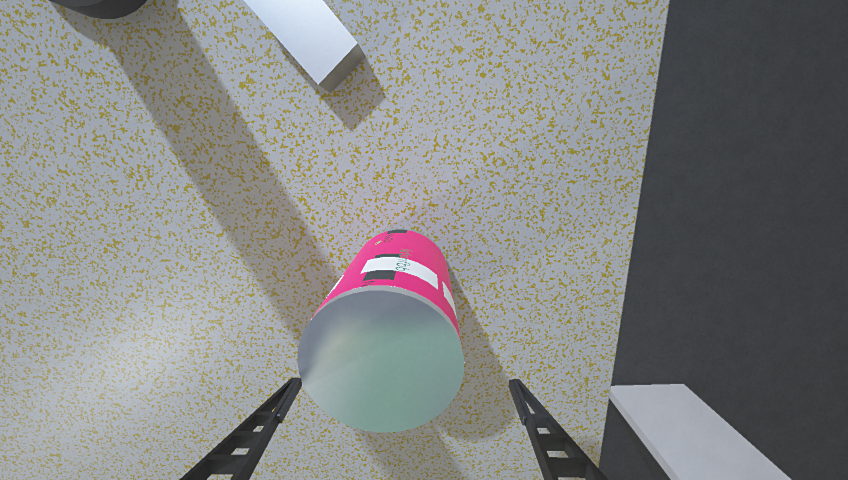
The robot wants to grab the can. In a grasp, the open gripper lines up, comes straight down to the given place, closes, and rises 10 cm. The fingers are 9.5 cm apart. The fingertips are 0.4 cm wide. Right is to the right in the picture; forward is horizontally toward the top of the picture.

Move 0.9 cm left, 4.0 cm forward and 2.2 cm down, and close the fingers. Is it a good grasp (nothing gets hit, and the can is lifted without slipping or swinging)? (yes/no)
no

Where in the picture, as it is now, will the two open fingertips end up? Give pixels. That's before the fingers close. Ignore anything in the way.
[293, 281] and [485, 282]

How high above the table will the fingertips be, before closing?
8.6 cm
